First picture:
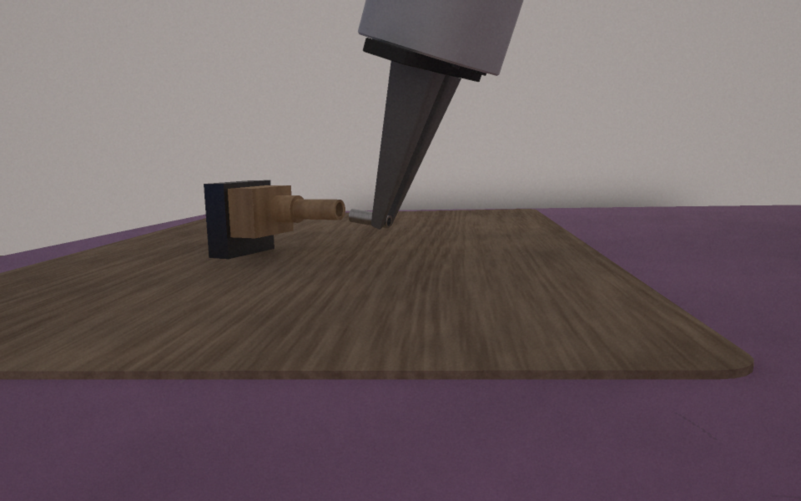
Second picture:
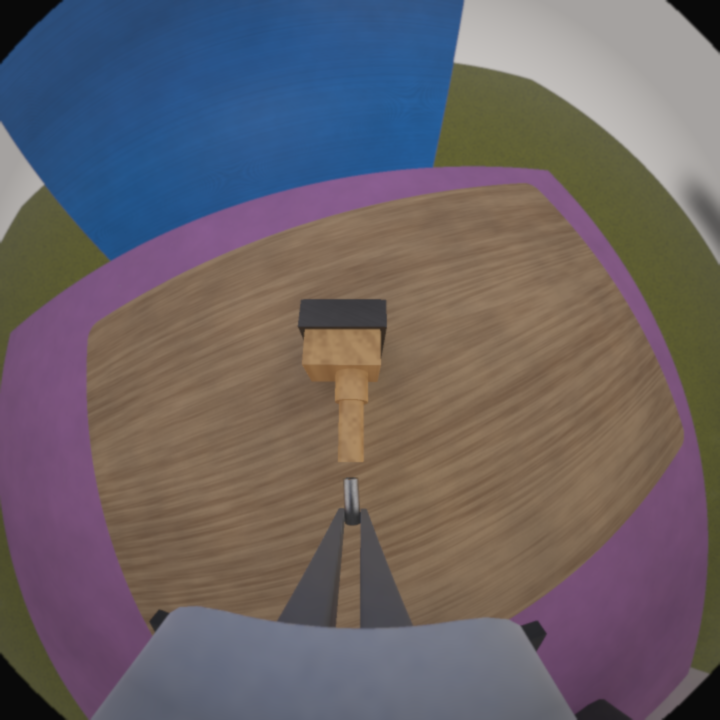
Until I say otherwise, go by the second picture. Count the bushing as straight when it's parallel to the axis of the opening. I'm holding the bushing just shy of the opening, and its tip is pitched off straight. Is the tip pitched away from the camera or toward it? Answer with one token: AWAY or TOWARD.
TOWARD

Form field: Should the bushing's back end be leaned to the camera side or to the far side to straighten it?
The back end should be leaned 8° to the camera side.

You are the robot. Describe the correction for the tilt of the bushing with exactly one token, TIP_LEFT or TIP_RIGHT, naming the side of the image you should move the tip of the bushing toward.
TIP_RIGHT

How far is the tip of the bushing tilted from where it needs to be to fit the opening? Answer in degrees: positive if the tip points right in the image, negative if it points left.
-3°

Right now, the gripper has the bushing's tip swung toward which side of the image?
Left

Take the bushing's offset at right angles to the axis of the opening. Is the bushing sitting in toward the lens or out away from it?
out

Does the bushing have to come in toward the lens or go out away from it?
in
